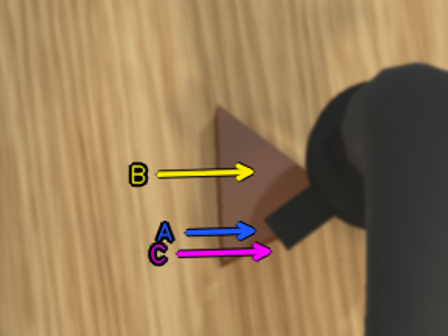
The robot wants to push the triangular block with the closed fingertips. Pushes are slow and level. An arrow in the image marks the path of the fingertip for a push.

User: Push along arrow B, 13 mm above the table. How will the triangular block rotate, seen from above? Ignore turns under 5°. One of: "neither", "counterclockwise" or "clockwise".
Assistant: clockwise
